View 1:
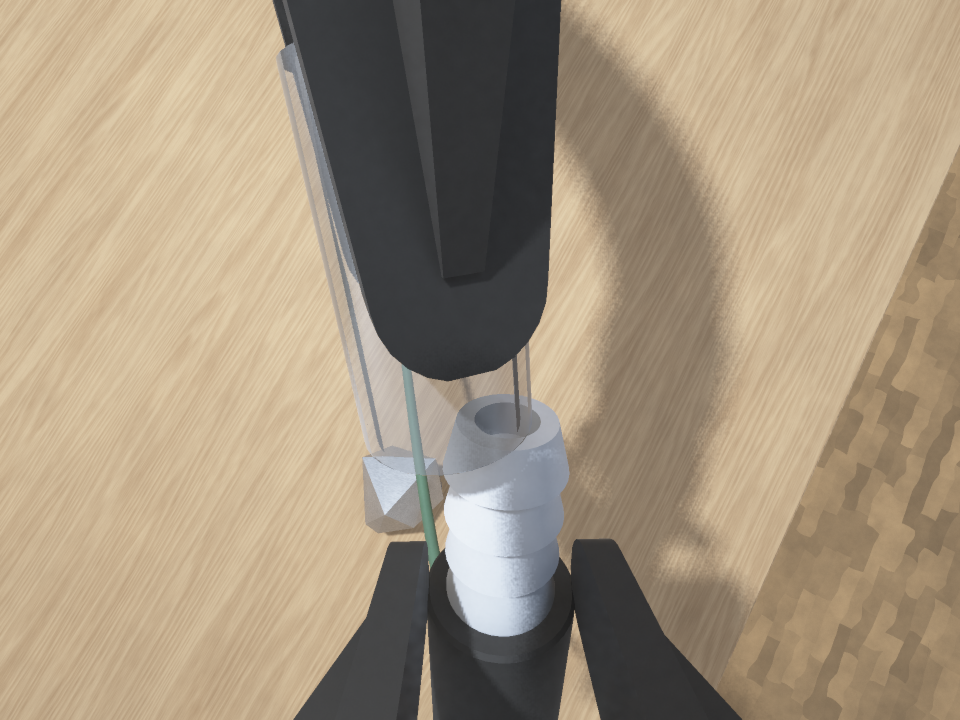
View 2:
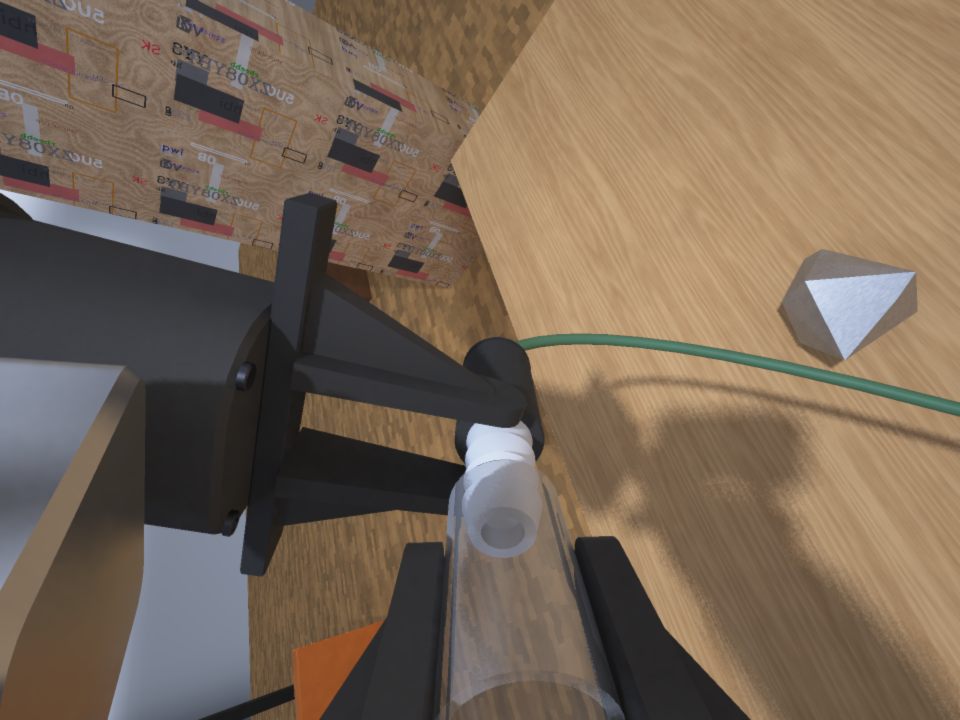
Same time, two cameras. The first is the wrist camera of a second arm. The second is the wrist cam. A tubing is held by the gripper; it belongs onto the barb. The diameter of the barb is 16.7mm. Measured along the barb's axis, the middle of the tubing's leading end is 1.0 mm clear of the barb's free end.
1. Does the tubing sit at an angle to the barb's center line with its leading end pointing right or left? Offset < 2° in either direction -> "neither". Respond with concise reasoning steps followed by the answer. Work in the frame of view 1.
Leading end at (448, 422)
10 mm back along its center line: (438, 345)
If it were straight, that would be at (447, 345)
The difference has a component of 8.7 px left
At about 9.03 px/mm, that's 8.7 / 9.03 = 1.0 mm
Its back end leans asin(1.0 / 10) = 6° that way, so its leading end points right
So: Right
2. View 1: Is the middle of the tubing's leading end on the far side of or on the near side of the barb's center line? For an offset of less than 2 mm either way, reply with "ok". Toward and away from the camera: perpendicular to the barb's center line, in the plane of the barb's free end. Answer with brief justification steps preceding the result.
View 1: leading end at (448, 422), barb at (507, 419)
View 2: leading end at (503, 506), barb at (502, 533)
Let g be the gap along the axis, d the offset away from view 1's camera, and s the offset to the right in view 1
s ≈ -7.2 mm
In view 1 it looks -0.8 mm out along the axis: 0.84 g + 0.54 d + 0.04 s = -0.8
In view 2 it looks 0.3 mm across the axis (right is positive): 0.93 d - 0.37 s = 0.3
Solving: g = 1.0 mm, d = -2.5 mm
So: Near side
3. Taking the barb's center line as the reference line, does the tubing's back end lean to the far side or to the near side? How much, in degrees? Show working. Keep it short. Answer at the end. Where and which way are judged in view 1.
If it were straight, the tubing would be seen about 57° from end-on
It's seen about 58° from end-on
Its back end leans 58 - 57 = 1° to the far side, so its leading end points to the near side
So: Far side, 1°
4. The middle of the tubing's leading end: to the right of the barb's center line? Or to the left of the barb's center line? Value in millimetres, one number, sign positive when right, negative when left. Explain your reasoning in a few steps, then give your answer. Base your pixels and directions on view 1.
Leading end at (448, 422), barb at (507, 419)
Gap along the axis ≈ 1.0 mm
Pushed straight on, it lands at (449, 429)
Its miss has a component of 58.3 px left
Scale that way ≈ 8.08 px/mm
Offset = 58.3 / 8.08 = 7.2 mm
So: -7.2
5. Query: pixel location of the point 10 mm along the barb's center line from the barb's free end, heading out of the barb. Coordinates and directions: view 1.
(510, 346)
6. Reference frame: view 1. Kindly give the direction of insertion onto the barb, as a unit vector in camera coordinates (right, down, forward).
[-0.01, 0.91, 0.41]
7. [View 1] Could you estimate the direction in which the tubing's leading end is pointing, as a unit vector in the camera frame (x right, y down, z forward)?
[0.09, 0.91, 0.40]
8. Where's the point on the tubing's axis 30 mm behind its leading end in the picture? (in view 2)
(521, 672)
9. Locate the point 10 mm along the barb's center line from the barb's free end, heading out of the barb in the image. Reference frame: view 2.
(504, 578)
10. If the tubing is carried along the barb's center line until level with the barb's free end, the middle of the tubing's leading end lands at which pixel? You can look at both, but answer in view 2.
(503, 502)
